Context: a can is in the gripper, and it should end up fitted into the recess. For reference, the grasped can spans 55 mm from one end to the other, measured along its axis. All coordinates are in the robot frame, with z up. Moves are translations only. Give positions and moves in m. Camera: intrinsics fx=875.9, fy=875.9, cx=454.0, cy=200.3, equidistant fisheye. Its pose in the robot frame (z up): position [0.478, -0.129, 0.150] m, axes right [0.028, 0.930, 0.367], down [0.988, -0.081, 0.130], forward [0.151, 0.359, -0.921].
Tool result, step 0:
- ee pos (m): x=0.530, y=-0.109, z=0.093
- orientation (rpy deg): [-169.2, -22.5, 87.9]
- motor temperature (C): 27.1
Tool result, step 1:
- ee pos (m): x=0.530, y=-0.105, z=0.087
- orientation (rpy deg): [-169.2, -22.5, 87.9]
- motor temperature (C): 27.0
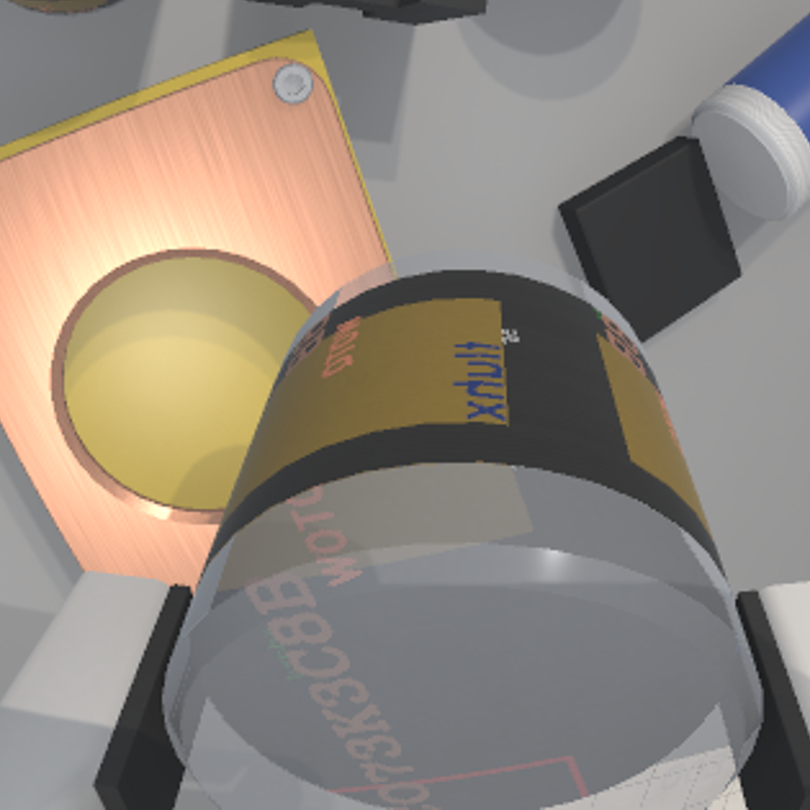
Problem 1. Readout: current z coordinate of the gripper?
0.087

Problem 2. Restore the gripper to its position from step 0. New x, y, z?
x=0.530, y=-0.109, z=0.093

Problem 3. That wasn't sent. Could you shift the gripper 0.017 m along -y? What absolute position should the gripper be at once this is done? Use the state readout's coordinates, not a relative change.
x=0.530, y=-0.122, z=0.087
